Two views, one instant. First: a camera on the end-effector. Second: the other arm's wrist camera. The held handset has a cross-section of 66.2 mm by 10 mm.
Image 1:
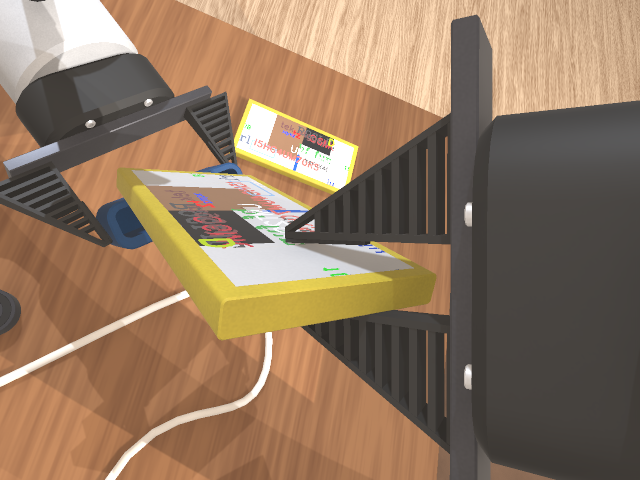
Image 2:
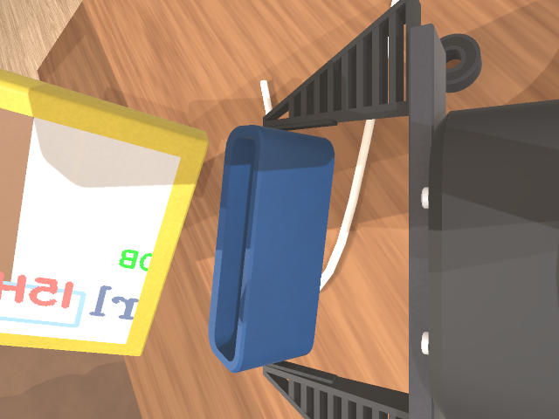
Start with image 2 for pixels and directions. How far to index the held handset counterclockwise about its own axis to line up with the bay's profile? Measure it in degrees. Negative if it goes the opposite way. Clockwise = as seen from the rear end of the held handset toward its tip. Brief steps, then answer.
Across its tip, its midline runs from (142, 343) to (208, 138)
Matched to the bay, that would run from (140, 373) to (203, 132)
So it's rolled about 22° clockwise
So: 22
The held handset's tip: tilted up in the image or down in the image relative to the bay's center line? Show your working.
Tip at (171, 252)
30 mm back along its center line: (42, 229)
If it were straight, that would be at (34, 258)
The difference has a component of 29.7 px up in the image
At about 4.47 px/mm, that's 29.7 / 4.47 = 6.6 mm
Its rear end leans asin(6.6 / 30) = 13° that way, so its tip points down in the image
So: down
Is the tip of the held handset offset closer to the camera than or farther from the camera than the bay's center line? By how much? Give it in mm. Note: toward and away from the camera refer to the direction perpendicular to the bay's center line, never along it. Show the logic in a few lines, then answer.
Image 2: tip at (171, 252), bay at (233, 248)
Image 1: tip at (190, 181), bay at (184, 200)
Let g be the gap along the axis, d the offset away from image 2's camera, and s the offset downward in image 2
s ≈ 0.7 mm
In image 2 it looks 16.1 mm out along the axis: 0.89 g + 0.46 d = 16.1
In image 1 it looks -9.3 mm across the axis (down is positive): 0.86 d - 0.52 s = -9.3
Solving: g = 23.5 mm, d = -10.4 mm
So: closer, 10.4 mm
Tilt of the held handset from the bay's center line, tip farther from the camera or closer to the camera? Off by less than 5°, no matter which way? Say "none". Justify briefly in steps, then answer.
If it were straight, the held handset would be seen about 72° from end-on
It's seen about 84° from end-on
Its rear end leans 84 - 72 = 12° farther from the camera, so its tip points closer to the camera
So: closer
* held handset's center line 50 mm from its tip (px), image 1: (227, 209)
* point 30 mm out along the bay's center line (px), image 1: (206, 198)
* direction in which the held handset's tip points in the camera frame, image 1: [-0.54, -0.31, 0.78]
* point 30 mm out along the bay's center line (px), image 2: (136, 251)
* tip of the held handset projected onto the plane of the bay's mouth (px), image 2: (249, 249)
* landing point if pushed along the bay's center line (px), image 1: (174, 184)
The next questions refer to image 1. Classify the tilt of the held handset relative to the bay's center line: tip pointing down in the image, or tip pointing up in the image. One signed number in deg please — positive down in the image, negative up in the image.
-16
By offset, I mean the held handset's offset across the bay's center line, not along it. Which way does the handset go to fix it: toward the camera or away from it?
Away from the camera, 4.3 mm.
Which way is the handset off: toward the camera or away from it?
Toward the camera, 4.3 mm.
